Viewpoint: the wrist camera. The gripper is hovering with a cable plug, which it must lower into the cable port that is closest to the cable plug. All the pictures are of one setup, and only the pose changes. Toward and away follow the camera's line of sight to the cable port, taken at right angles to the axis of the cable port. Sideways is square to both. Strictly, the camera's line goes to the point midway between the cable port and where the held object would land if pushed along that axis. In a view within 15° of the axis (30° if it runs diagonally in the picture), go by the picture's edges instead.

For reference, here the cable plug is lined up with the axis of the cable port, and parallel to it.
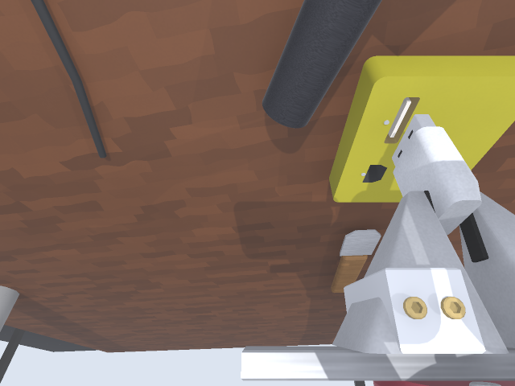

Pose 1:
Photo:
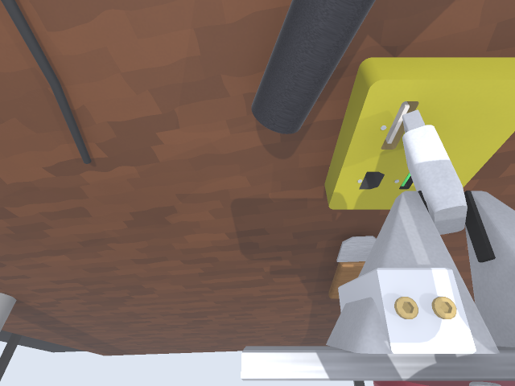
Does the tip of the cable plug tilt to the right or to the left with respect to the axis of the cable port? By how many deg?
right, 4°
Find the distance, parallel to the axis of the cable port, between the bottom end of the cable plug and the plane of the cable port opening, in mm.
2.7 mm

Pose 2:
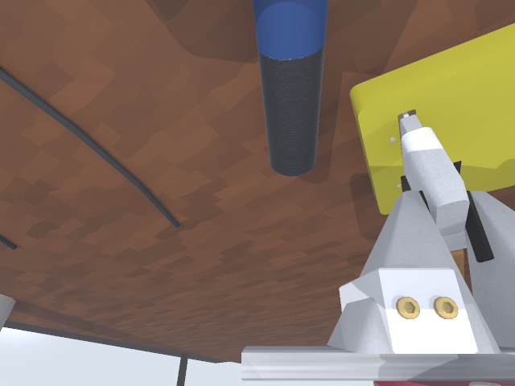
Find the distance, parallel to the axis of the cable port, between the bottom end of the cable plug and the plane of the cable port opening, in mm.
1.9 mm

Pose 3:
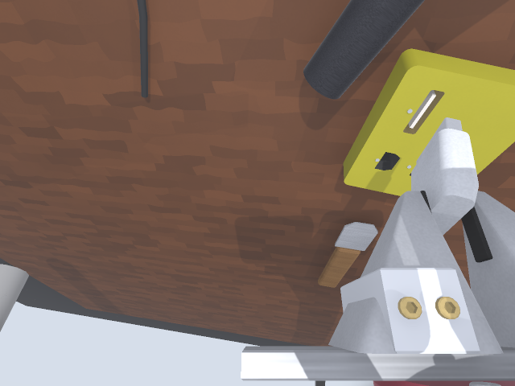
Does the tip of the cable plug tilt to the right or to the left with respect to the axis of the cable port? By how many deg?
right, 8°
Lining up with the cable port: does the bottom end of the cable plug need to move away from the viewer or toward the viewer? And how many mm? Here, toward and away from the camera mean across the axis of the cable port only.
away, 3.9 mm
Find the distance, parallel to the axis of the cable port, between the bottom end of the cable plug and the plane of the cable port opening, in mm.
24.9 mm

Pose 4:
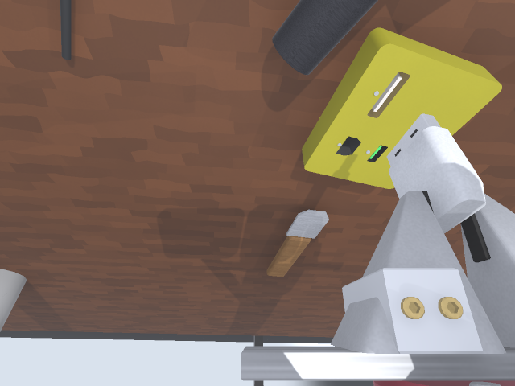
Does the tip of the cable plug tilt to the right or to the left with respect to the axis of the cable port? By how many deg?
0°
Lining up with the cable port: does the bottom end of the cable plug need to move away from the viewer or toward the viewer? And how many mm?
toward, 0.4 mm
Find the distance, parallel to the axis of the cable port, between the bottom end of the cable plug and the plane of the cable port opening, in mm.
27.6 mm

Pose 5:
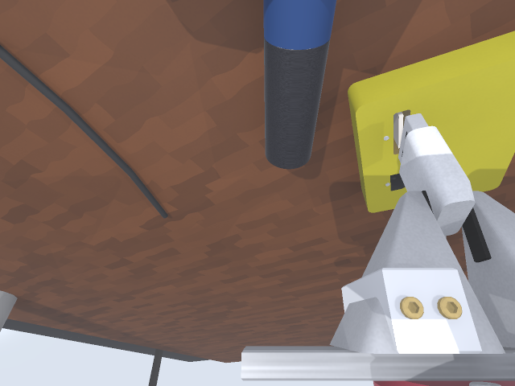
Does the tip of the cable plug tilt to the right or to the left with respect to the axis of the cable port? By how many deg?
0°
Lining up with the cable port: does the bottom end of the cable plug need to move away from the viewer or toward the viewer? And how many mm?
away, 2.2 mm
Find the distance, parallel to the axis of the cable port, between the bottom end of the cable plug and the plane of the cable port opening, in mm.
5.3 mm

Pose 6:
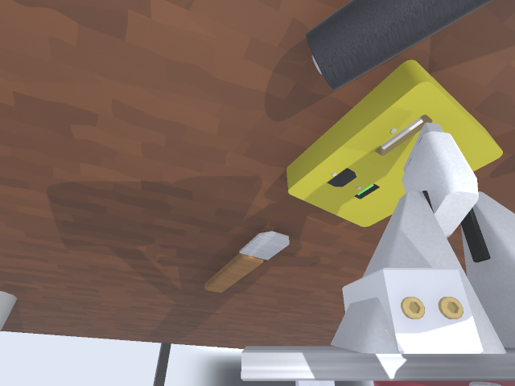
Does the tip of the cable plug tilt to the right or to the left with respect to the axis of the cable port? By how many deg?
right, 3°
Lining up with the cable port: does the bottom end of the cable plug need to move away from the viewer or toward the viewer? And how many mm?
toward, 4.5 mm
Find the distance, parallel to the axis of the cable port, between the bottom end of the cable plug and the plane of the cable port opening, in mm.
5.5 mm

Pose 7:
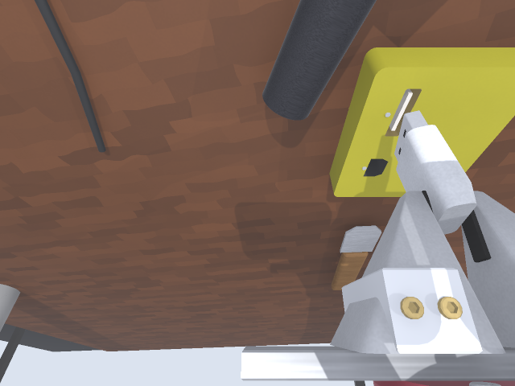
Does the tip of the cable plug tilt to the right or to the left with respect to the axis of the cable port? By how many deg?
0°
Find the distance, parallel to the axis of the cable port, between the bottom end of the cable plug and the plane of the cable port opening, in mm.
11.5 mm
